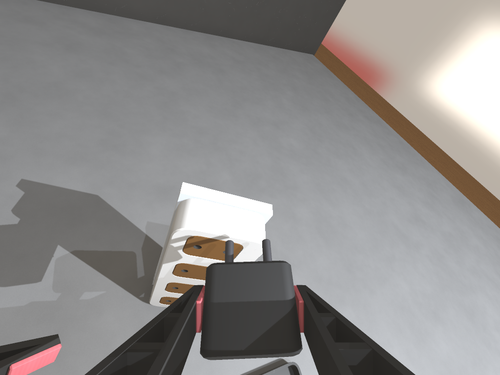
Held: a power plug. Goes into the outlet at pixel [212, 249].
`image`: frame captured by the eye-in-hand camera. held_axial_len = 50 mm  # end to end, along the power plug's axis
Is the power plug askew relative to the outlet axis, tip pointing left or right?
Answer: left
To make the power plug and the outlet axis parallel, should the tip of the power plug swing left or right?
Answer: right
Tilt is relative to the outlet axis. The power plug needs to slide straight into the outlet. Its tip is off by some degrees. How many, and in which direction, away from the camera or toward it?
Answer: 2.4 degrees, toward the camera.
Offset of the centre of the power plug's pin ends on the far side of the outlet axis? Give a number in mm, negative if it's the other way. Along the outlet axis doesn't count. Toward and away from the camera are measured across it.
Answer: -29.1
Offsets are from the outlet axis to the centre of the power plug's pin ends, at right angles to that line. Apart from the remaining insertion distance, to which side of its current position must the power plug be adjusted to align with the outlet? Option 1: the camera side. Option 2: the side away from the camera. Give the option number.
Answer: 2
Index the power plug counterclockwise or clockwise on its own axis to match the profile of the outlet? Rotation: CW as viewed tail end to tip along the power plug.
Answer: clockwise
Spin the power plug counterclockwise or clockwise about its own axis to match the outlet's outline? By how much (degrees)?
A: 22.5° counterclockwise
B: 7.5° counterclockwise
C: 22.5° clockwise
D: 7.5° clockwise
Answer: C
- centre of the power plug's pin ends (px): (247, 241)
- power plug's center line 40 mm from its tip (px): (250, 329)
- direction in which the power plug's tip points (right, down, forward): [-0.04, -0.79, 0.61]
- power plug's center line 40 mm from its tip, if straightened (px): (247, 328)
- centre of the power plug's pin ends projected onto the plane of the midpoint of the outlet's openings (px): (247, 227)
